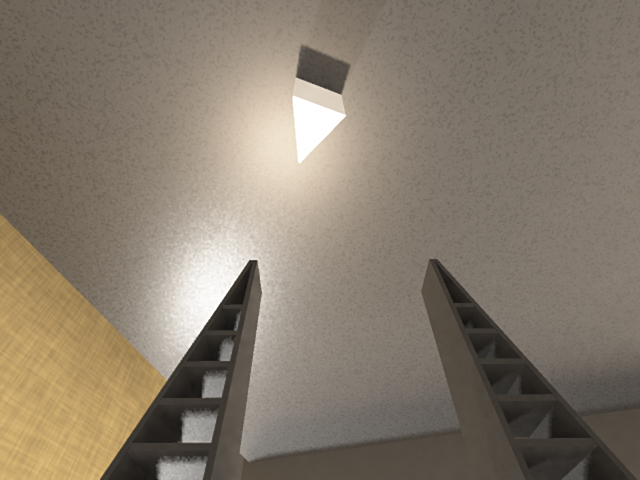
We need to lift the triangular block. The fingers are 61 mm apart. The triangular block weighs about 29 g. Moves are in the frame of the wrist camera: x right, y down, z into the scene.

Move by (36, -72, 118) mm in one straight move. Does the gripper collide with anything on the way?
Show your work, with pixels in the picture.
Path of the gripper's tip: (342, 276) to (383, 155)
Height above the table: 178 mm to 41 mm
Nothing is in the way.
Answer: No

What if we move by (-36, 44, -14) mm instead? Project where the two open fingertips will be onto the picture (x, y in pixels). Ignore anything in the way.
(144, 414) and (329, 412)

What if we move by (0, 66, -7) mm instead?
(256, 466) and (430, 463)

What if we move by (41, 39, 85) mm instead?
(351, 326) and (452, 325)

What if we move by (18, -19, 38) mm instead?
(312, 229) and (440, 228)

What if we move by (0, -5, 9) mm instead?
(263, 262) and (418, 261)

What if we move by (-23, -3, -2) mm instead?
(195, 268) and (363, 267)

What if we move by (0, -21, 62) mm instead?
(278, 227) and (391, 226)
